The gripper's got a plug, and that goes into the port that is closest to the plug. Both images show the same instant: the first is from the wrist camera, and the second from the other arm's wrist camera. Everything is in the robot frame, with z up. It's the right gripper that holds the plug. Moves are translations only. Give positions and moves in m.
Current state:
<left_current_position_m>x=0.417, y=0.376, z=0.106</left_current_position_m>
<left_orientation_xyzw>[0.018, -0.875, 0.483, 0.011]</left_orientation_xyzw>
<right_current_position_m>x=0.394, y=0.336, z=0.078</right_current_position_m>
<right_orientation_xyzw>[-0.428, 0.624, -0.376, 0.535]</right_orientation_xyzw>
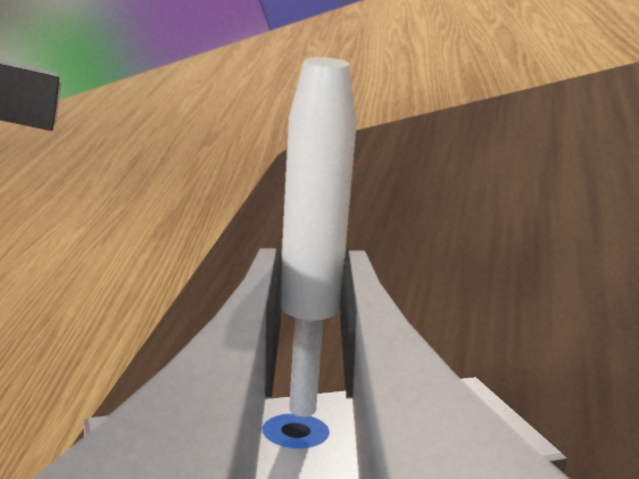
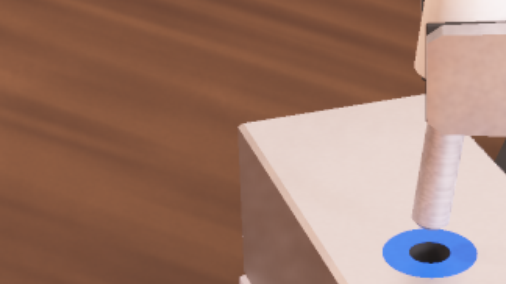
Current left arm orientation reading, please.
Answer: [0.018, -0.875, 0.483, 0.011]
